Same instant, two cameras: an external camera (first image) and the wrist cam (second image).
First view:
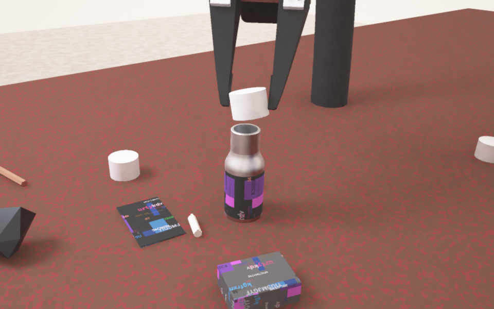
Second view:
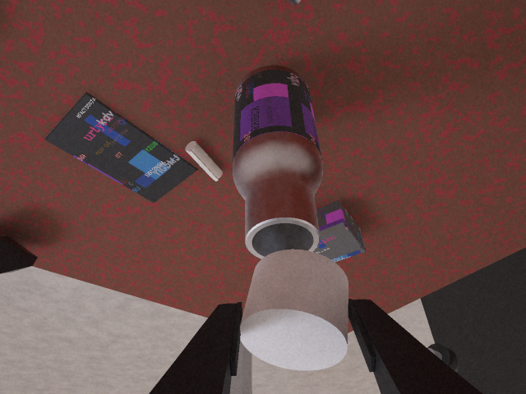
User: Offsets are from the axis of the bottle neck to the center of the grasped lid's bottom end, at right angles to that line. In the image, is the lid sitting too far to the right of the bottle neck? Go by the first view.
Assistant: Yes
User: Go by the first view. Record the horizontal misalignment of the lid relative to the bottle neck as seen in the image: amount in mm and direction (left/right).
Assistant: 4.4 mm right
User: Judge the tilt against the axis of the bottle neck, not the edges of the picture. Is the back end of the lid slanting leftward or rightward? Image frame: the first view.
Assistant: It slants leftward.
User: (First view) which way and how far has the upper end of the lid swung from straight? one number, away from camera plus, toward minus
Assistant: +10°
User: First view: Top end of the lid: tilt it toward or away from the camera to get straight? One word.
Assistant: toward
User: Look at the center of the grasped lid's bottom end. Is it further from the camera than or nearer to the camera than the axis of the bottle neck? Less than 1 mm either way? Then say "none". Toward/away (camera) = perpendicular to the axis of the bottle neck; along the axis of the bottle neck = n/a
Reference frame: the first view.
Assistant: nearer
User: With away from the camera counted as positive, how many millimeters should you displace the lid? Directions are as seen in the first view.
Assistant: 4.6 mm
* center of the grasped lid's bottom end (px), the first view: (251, 116)
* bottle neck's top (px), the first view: (245, 128)
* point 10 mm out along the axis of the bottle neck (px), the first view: (245, 118)
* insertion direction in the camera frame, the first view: [-0.03, 0.90, 0.44]
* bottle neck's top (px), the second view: (282, 242)
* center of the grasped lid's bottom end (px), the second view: (300, 281)
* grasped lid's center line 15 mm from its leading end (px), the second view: (294, 320)
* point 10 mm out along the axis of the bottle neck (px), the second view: (284, 266)
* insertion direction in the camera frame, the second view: [-0.03, -0.74, 0.67]
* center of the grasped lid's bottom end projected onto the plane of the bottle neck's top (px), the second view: (296, 248)
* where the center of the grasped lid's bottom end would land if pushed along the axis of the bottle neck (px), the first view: (250, 131)
